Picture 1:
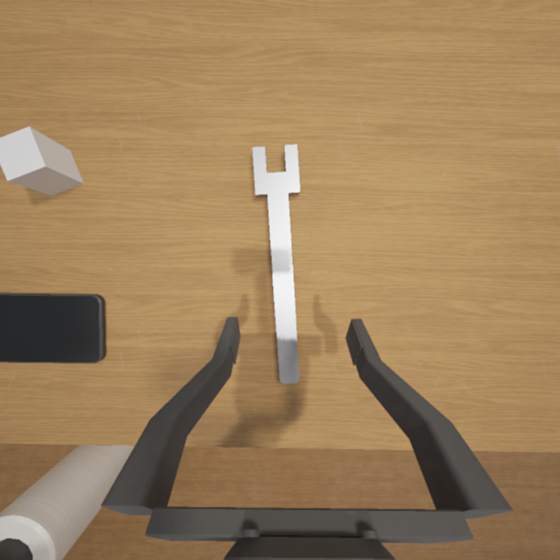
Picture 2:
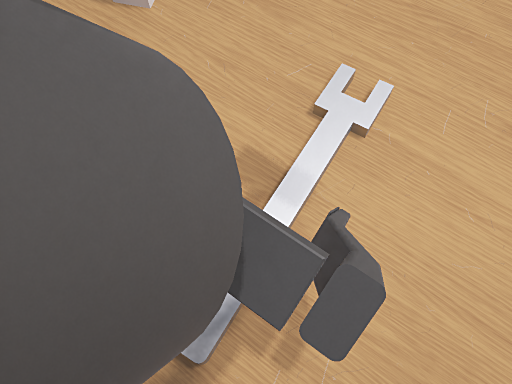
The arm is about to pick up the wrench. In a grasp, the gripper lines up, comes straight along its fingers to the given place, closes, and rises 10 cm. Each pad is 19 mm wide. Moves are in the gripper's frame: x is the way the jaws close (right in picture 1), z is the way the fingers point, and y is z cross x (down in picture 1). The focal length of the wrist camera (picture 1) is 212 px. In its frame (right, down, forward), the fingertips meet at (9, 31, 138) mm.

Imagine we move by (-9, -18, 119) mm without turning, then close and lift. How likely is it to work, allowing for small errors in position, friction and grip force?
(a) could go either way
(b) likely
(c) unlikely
a

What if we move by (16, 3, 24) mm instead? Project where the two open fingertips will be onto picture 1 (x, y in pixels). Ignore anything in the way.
(266, 305) and (360, 306)

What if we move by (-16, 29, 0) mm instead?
(221, 353) and (317, 354)

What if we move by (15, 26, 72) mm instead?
(268, 288) and (339, 289)

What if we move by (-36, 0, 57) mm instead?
(207, 275) and (289, 276)

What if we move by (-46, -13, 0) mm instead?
(163, 312) and (278, 313)

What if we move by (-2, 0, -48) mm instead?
(218, 407) and (368, 409)

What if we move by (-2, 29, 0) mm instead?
(240, 353) and (337, 354)

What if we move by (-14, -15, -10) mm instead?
(209, 323) and (333, 324)
